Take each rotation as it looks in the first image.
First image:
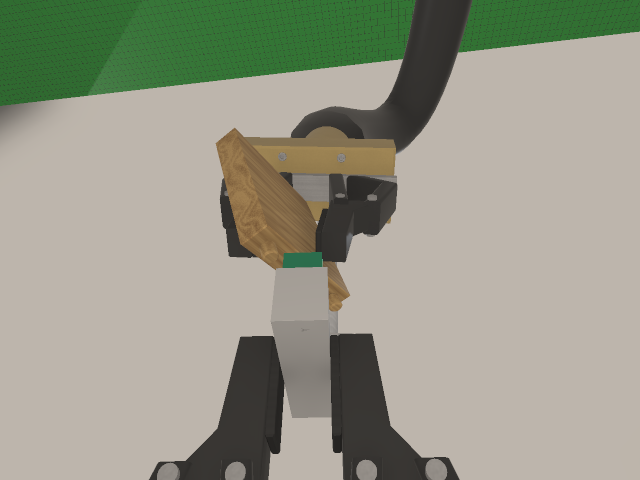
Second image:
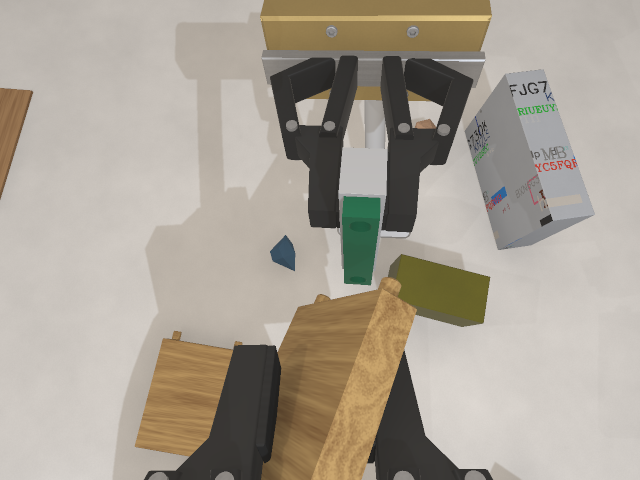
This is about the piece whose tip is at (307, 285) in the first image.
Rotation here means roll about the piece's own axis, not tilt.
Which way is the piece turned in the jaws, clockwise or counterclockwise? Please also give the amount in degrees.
Counterclockwise, 30.6°
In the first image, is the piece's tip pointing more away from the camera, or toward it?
Toward
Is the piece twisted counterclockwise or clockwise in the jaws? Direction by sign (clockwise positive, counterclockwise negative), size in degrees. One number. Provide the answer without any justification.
-30.6
